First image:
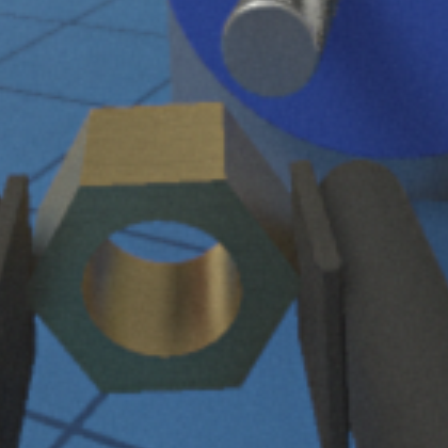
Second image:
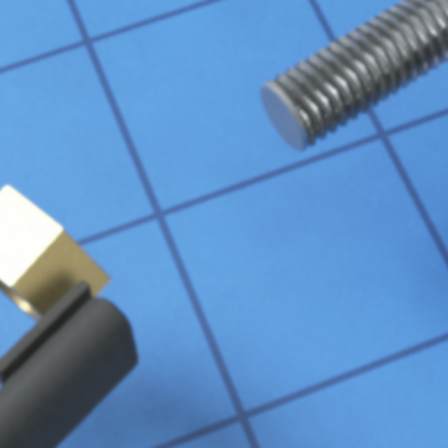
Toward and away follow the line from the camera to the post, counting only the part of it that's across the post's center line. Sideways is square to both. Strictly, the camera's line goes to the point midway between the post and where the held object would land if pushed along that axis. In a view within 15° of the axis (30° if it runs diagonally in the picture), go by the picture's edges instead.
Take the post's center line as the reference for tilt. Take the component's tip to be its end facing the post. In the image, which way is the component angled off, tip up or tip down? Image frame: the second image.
Tip up
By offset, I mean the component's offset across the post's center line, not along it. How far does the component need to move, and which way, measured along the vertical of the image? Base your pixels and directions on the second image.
3 mm toward the bottom
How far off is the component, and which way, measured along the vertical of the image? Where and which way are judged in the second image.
3 mm toward the top
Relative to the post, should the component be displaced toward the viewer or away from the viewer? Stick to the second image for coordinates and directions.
Toward the viewer
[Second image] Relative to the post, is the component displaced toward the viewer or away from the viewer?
Away from the viewer
